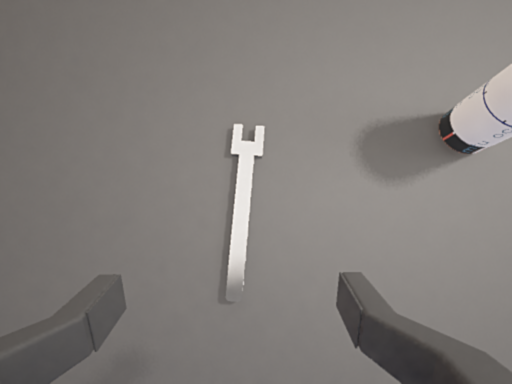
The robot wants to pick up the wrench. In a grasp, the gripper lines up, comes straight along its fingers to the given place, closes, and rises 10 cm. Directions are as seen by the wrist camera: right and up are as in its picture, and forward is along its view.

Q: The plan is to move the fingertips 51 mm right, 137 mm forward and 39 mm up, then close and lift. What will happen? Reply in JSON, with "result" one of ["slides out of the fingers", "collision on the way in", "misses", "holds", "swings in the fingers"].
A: {"result": "collision on the way in"}
